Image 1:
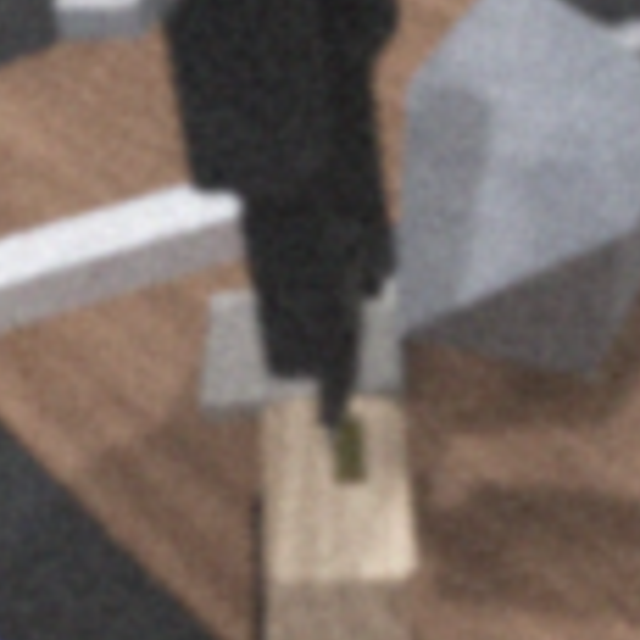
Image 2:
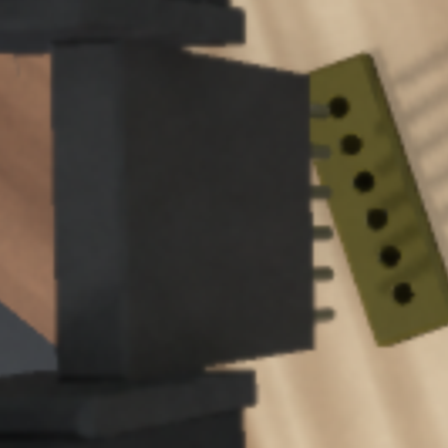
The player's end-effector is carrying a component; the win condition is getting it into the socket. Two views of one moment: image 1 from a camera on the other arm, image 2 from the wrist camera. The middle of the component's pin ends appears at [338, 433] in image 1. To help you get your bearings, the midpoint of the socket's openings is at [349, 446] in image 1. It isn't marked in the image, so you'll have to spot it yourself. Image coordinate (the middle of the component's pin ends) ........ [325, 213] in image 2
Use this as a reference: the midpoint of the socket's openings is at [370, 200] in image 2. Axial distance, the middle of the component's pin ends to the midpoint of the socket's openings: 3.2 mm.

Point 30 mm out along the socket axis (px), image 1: [354, 310]
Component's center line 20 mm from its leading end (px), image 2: [192, 211]
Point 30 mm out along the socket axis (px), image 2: [170, 193]
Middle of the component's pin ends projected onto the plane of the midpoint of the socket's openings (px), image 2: [342, 213]
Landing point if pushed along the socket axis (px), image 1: [338, 447]
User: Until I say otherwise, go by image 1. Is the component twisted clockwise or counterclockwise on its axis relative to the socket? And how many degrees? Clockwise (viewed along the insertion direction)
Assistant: 18° clockwise
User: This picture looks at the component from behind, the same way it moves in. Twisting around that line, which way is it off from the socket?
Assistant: Clockwise.
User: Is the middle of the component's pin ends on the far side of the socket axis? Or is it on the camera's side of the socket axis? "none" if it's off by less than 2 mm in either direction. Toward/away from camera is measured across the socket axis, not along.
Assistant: none
